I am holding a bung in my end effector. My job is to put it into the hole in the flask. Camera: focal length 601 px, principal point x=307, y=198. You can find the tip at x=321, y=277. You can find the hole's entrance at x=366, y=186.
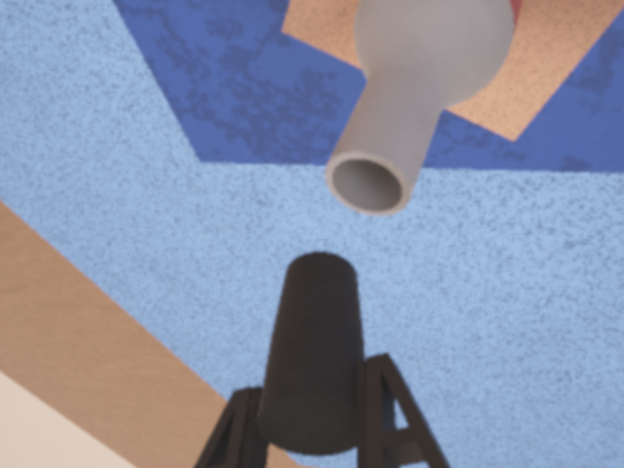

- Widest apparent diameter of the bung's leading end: 72 px
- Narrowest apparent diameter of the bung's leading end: 50 px
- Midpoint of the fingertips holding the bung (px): x=313, y=380
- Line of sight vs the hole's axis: 48.5°
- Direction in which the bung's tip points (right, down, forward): [0.06, -0.63, 0.77]
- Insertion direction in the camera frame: [0.35, -0.70, 0.62]
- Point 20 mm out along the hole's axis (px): x=341, y=245
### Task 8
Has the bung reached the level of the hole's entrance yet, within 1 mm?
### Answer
No
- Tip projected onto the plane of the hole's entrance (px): x=363, y=177
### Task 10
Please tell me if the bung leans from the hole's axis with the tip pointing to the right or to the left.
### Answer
Left
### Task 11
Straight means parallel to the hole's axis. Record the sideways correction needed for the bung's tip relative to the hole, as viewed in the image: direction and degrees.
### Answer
Right, 14.6°
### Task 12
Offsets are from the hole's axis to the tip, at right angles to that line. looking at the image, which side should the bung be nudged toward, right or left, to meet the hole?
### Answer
right
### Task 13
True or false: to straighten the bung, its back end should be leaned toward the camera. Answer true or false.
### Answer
false
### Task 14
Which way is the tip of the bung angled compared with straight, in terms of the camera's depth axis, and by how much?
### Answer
Away from the camera, 13.0°
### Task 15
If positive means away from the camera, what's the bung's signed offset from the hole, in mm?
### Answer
-2.6 mm
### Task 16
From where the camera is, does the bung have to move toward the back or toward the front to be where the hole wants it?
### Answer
back
